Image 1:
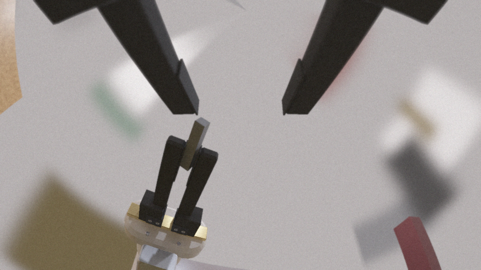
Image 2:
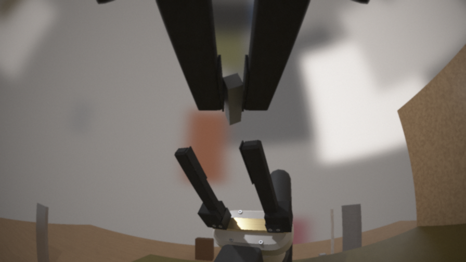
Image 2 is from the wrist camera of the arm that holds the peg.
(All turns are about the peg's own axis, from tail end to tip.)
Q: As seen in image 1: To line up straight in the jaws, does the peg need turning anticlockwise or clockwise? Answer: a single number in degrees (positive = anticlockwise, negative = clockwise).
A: +22
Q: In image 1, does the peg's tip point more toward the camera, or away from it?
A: Toward
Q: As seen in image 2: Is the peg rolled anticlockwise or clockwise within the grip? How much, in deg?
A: Anticlockwise, 22°
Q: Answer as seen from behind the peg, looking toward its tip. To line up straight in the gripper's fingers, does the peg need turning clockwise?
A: Yes
